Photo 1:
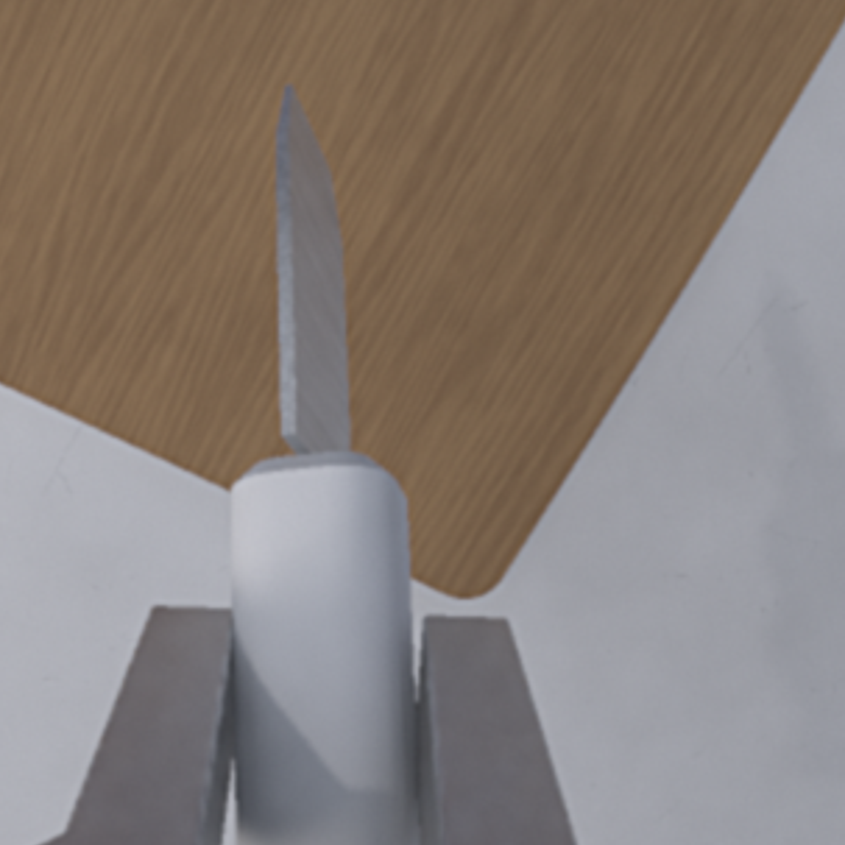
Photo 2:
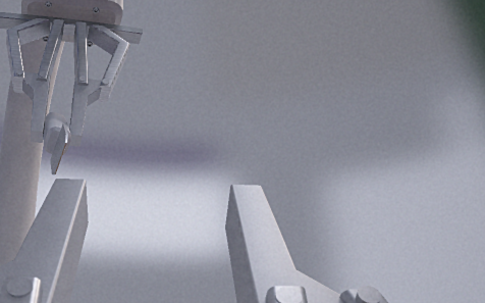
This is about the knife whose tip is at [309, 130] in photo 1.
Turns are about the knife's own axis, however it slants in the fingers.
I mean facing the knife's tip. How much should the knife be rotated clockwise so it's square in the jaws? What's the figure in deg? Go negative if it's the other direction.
-13
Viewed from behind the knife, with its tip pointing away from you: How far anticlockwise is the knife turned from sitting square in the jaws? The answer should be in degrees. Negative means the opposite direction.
13
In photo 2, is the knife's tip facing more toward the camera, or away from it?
Toward
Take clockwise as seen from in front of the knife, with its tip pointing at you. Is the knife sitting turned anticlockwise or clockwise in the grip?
Clockwise
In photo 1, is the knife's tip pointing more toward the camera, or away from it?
Away
